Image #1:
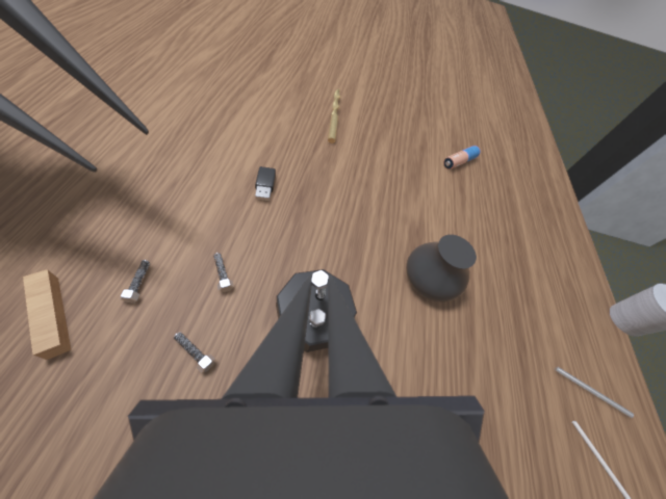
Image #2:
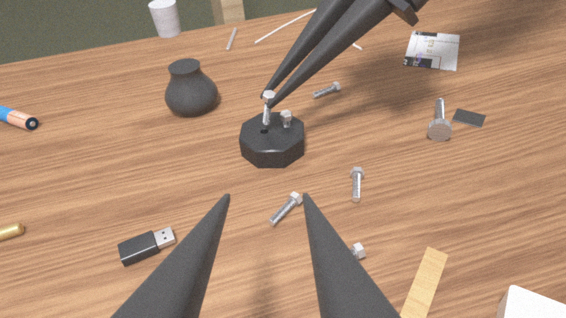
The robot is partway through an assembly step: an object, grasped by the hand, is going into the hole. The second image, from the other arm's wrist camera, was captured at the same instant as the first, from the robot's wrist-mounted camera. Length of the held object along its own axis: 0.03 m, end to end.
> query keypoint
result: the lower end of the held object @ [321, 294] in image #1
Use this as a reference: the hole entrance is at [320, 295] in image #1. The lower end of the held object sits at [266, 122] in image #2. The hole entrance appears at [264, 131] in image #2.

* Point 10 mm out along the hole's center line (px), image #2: [263, 121]
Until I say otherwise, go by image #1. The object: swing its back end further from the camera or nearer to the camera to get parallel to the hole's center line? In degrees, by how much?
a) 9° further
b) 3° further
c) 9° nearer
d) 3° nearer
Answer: a
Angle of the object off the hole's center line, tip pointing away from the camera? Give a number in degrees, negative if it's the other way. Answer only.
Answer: 9
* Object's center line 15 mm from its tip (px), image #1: [320, 286]
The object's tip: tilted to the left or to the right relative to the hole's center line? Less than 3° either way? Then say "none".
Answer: Right
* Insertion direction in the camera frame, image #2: [0.06, 0.74, 0.67]
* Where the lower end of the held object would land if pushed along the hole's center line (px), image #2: [267, 130]
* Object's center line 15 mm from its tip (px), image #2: [267, 108]
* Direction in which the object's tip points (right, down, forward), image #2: [-0.12, 0.66, 0.74]
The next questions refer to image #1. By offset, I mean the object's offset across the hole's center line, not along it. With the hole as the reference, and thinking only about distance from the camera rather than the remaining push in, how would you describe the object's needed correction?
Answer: Further from the camera
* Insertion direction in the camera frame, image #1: [-0.18, 0.53, 0.83]
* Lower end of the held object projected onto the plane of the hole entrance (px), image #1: [319, 299]
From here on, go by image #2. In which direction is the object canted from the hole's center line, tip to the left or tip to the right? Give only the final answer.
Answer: Left
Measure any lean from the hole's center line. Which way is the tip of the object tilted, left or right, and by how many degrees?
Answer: Left, 10 degrees
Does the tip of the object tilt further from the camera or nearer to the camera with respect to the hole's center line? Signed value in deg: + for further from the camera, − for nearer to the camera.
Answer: 7
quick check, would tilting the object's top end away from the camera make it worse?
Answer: no
